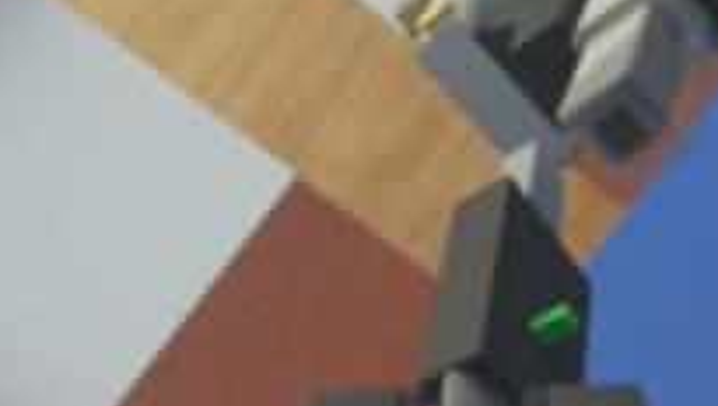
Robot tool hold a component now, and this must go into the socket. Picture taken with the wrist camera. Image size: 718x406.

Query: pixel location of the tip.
(535, 168)

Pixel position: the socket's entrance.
(624, 136)

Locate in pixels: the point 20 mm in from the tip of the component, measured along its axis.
(517, 294)

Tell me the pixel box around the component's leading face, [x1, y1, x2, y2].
[505, 139, 566, 197]

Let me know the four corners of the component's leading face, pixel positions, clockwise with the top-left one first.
(505, 156), (536, 139), (566, 180), (535, 197)

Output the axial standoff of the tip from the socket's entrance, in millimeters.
4

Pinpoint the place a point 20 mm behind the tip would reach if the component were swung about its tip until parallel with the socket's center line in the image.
(476, 308)

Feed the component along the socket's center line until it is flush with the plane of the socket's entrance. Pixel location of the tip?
(545, 146)

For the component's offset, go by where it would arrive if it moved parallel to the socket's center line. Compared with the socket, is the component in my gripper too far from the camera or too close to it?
It's too far from the camera.

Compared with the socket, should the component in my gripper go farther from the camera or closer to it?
It should go closer to the camera.

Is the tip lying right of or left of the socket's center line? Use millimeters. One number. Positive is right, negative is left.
-6

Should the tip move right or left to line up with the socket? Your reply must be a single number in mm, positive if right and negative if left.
6

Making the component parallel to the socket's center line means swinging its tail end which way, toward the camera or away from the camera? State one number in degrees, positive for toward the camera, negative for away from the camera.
-7

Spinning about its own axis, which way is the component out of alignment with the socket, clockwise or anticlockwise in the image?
It's out clockwise.

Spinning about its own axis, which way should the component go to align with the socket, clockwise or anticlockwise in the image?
It should go anticlockwise.

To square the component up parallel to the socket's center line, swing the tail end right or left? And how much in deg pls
7° left
